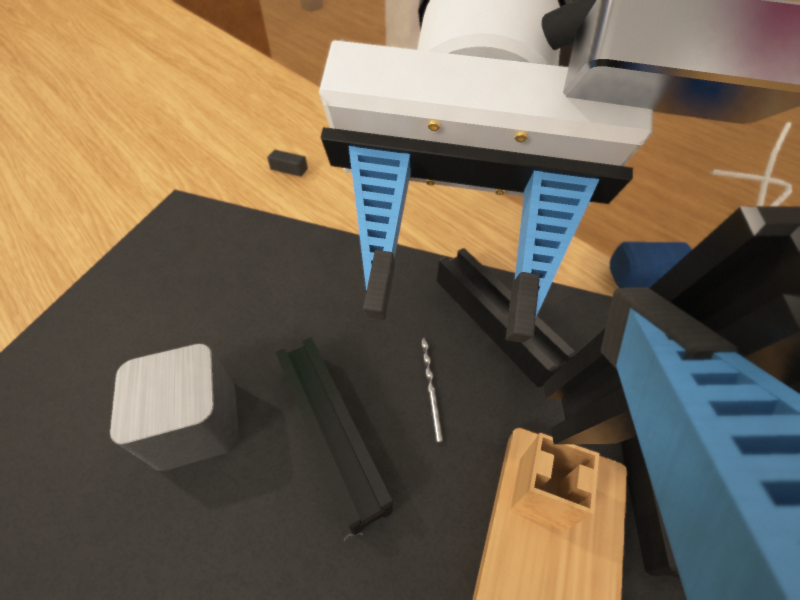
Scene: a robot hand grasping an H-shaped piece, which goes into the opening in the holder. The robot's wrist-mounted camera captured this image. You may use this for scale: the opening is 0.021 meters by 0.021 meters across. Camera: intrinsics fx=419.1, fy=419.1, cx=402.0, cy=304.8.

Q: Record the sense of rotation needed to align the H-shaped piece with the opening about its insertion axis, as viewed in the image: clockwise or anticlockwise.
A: clockwise

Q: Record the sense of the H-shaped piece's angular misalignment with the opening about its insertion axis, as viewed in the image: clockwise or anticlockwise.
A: anticlockwise

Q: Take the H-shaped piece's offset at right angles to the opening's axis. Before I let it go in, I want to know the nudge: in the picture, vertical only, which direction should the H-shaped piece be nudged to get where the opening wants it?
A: Down

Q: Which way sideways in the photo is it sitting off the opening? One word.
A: left

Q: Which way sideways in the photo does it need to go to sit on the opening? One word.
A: right

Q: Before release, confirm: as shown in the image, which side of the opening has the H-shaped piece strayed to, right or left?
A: Left

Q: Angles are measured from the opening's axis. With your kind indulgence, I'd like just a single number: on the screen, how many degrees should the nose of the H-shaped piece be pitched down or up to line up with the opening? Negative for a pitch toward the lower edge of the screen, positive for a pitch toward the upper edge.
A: -11°

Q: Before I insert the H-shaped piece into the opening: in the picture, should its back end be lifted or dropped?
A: Lifted

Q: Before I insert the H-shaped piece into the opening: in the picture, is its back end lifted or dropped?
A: Dropped
